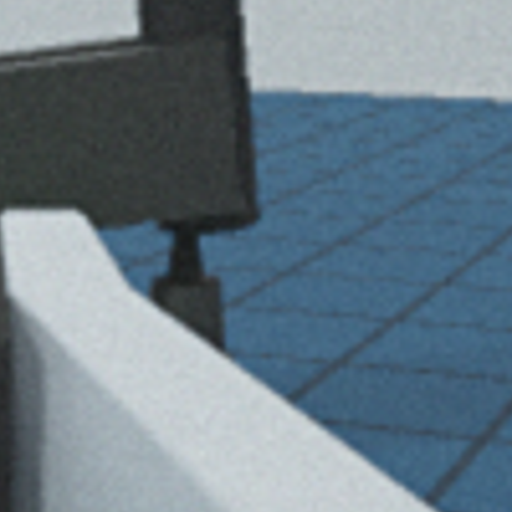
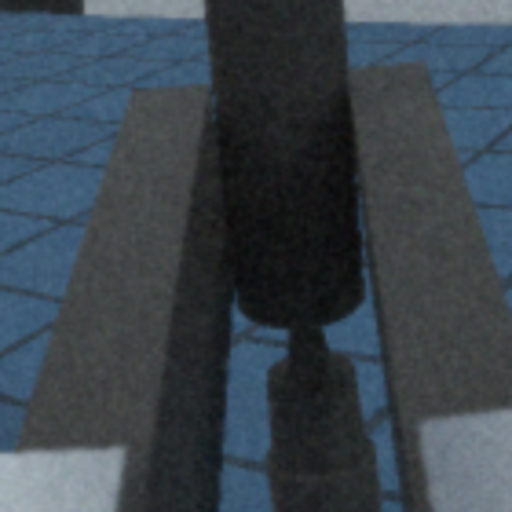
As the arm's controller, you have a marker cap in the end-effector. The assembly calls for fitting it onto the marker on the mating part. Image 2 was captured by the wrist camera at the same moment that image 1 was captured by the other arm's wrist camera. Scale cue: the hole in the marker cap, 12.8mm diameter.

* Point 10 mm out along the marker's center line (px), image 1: (184, 162)
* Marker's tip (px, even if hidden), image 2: (303, 316)
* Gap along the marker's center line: 1 mm
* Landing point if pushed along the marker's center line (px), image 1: (208, 228)
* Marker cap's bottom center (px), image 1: (208, 224)

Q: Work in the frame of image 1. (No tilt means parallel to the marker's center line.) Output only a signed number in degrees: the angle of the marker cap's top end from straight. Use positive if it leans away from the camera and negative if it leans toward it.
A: -2

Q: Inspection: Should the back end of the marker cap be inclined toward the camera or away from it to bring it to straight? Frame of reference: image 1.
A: The back end should be inclined 2° away from the camera.
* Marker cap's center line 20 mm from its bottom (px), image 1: (197, 91)
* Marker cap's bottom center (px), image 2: (301, 299)

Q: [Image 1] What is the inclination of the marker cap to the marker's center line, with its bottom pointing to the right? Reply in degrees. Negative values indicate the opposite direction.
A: +4

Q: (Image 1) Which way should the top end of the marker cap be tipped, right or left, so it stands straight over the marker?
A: It should be tipped right.
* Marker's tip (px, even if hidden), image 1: (185, 229)
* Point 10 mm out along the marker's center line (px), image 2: (294, 238)
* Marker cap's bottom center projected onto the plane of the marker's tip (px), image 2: (301, 304)

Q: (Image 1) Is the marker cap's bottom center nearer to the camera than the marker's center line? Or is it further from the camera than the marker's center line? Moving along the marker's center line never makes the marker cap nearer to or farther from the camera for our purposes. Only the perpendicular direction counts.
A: Further

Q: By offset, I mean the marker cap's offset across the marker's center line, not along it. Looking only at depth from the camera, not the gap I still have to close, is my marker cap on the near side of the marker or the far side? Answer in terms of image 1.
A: It's on the far side.
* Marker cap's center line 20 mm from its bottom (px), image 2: (286, 147)

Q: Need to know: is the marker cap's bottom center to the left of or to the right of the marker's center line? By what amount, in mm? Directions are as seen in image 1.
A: 3 mm right

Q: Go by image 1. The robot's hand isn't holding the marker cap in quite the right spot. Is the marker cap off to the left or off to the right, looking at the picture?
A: It's off to the right.
